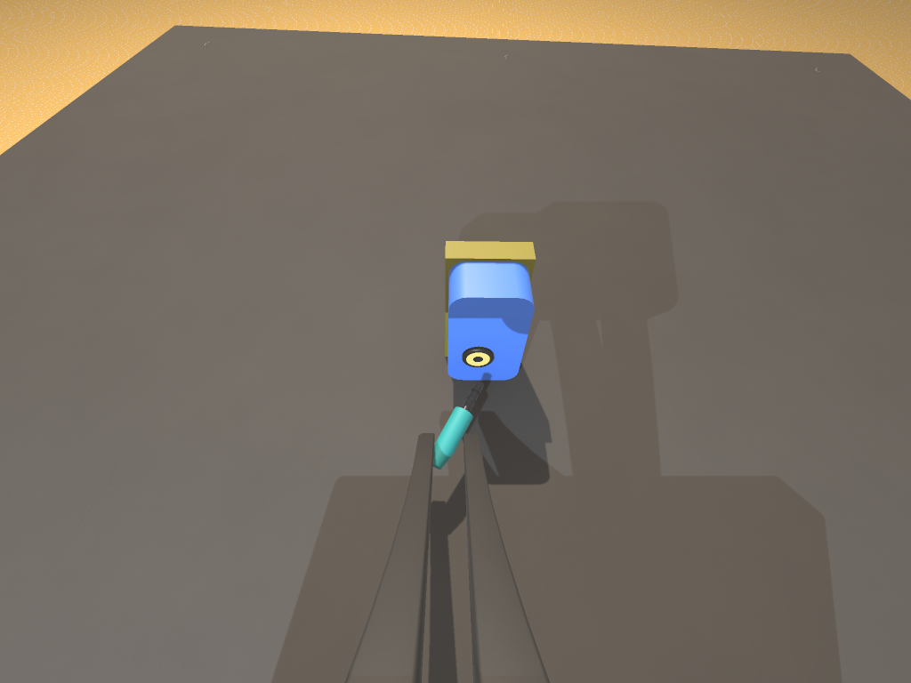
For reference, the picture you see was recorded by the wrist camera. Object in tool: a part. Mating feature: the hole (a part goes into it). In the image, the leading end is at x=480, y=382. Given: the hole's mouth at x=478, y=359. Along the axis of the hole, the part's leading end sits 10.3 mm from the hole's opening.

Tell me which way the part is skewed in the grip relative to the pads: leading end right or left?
right
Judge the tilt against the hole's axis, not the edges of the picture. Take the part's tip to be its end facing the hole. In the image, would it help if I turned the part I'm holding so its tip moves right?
No
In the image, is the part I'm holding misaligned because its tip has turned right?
Yes
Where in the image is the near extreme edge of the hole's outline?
x=477, y=356
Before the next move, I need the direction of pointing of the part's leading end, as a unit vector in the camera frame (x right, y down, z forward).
[0.47, -0.76, 0.45]
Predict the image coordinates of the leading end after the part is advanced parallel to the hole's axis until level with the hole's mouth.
x=479, y=360
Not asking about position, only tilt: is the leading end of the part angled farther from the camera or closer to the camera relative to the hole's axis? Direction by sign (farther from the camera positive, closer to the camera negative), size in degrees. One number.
-4
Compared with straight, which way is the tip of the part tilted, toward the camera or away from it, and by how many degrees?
Toward the camera, 4°
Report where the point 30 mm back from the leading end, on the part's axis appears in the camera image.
x=443, y=449
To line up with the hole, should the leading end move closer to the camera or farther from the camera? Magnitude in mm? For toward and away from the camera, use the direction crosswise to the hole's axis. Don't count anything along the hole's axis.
closer, 1.1 mm
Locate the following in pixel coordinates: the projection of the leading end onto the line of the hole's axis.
x=479, y=381
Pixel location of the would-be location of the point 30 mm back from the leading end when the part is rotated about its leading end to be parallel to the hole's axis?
x=484, y=456
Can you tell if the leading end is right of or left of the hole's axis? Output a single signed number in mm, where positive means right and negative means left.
0.6
